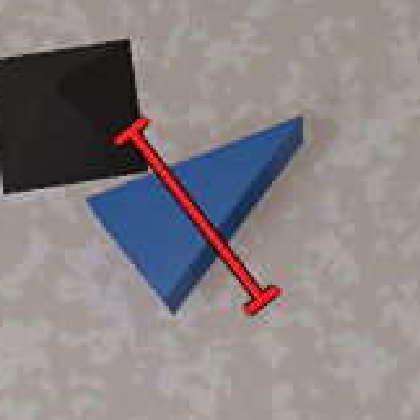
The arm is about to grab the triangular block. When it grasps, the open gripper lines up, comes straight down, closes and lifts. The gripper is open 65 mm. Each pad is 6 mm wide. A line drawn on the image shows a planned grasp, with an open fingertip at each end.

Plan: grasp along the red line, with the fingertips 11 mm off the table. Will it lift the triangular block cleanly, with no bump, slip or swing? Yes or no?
Yes
